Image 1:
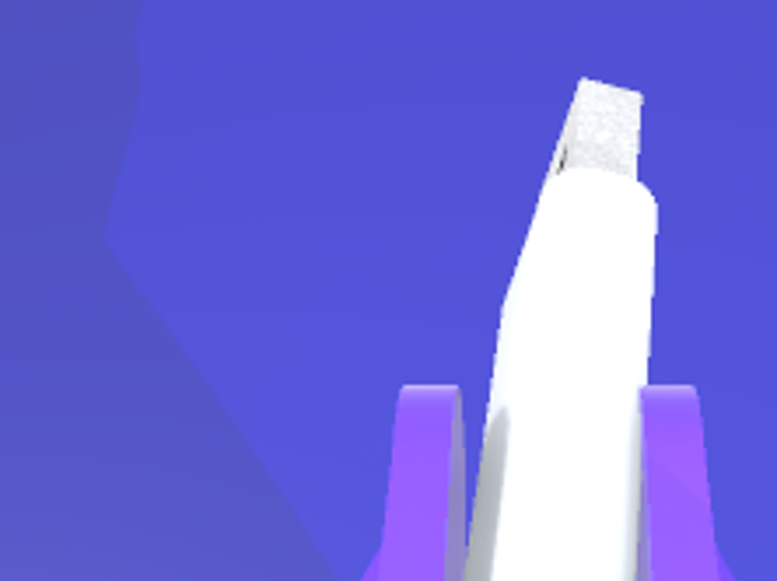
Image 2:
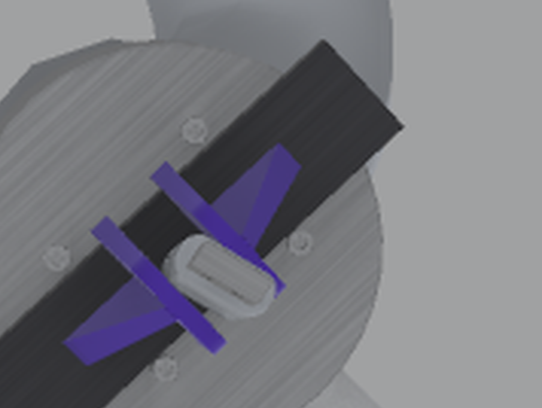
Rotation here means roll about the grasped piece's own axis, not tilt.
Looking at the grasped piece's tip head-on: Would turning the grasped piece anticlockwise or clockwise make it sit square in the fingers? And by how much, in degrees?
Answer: clockwise, 15 degrees
